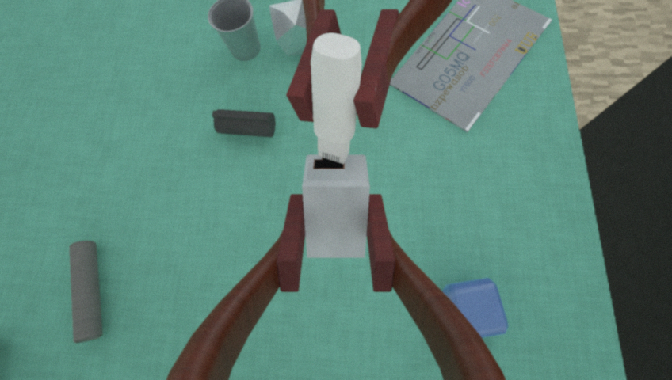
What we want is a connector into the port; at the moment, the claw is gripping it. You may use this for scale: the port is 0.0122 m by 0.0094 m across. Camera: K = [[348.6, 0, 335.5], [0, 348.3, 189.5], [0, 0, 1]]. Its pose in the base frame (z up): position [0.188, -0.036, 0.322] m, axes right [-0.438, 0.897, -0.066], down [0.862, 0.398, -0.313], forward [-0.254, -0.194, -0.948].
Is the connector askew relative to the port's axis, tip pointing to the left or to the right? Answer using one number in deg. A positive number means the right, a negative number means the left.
-1
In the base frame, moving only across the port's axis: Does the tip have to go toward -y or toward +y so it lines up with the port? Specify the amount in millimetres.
0 mm
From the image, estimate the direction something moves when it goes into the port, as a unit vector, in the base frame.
[0.56, 0.21, -0.80]
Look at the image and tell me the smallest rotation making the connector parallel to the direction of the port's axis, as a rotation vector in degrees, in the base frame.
[11, -20, 2]
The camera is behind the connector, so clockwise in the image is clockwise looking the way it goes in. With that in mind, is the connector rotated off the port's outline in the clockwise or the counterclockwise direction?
It's rotated off in the clockwise direction.
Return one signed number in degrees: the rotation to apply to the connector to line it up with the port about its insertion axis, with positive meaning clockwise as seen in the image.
-20
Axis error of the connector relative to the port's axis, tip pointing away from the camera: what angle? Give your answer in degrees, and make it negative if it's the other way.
+22
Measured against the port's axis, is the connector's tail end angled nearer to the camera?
yes
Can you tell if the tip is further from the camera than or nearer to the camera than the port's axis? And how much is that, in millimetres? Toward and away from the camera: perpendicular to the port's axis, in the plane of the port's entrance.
further, 4 mm
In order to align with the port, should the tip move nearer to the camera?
yes
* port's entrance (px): (329, 164)
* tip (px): (333, 154)
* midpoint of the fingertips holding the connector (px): (332, 112)
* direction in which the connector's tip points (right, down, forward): [-0.02, 0.53, 0.85]
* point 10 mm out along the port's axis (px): (328, 143)
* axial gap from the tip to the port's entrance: 3 mm
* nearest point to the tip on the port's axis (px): (328, 158)
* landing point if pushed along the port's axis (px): (333, 159)
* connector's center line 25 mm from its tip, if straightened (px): (333, 98)
